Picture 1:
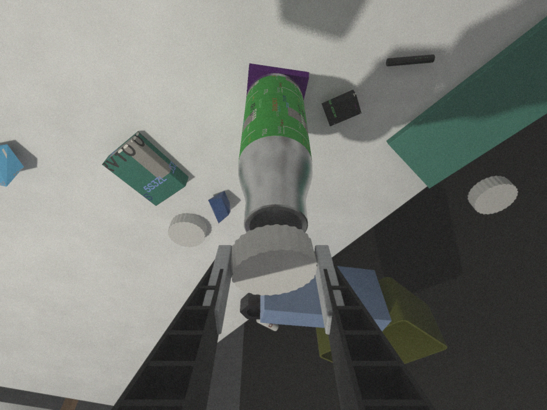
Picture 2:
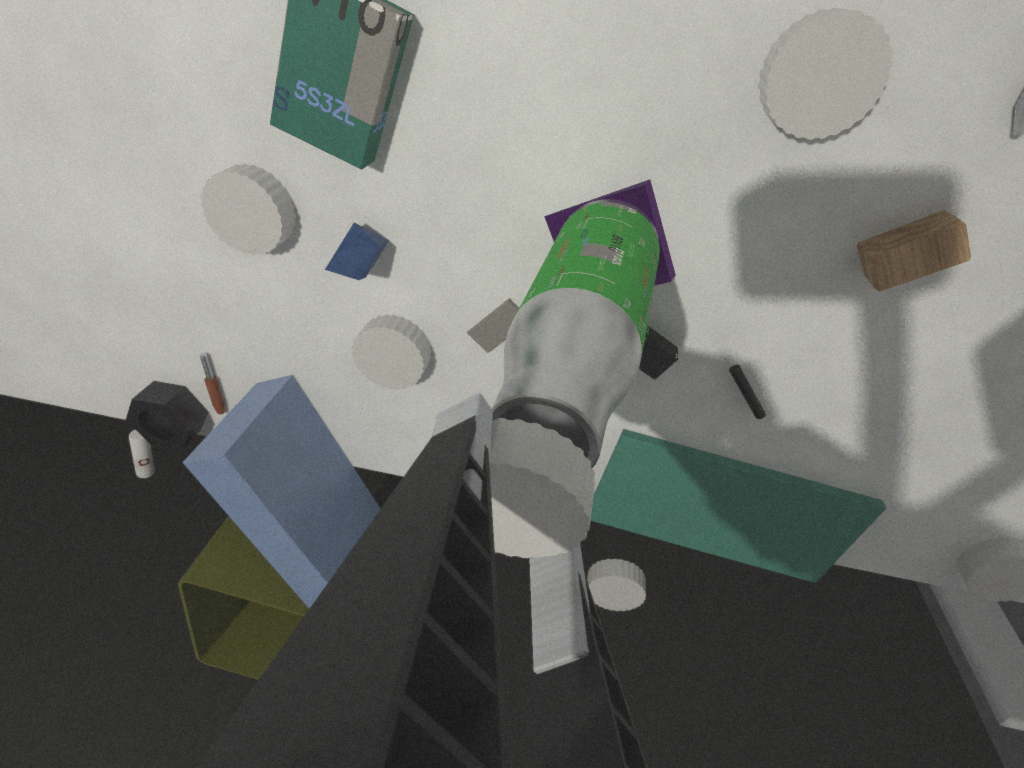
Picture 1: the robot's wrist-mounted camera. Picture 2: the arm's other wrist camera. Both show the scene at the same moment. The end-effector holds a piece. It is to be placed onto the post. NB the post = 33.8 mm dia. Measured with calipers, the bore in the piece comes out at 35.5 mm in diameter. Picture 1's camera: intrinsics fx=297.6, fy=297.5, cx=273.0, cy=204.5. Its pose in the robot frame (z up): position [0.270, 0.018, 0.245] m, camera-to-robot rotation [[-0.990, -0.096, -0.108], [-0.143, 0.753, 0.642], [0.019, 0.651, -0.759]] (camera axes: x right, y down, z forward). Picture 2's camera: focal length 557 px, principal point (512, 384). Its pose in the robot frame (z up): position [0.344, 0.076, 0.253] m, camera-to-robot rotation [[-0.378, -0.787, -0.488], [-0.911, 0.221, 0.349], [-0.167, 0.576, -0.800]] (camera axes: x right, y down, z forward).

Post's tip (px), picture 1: (275, 227)
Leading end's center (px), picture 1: (271, 250)
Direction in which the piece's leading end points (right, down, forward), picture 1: [-0.11, -0.72, 0.68]
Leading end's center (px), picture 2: (519, 470)
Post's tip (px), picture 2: (541, 441)
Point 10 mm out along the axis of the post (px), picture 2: (532, 466)
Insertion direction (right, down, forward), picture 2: [0.27, -0.60, 0.75]
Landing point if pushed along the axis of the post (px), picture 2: (531, 438)
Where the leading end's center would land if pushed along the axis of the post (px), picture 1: (271, 229)

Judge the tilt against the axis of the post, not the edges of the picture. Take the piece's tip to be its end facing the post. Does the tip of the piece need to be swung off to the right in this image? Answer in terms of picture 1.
Yes.

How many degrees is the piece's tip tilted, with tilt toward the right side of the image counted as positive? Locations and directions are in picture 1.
-6°

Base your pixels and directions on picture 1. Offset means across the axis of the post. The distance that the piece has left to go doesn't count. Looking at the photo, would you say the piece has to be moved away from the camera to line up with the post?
No

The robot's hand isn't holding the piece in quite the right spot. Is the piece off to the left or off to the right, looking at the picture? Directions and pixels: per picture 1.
It's off to the left.

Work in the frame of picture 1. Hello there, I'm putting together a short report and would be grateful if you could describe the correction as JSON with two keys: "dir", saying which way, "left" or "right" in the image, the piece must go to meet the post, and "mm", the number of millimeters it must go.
{"dir": "right", "mm": 2.1}

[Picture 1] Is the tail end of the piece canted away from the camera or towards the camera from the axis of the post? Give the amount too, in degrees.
1° towards

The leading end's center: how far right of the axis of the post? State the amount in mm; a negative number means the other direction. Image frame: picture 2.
-3.0
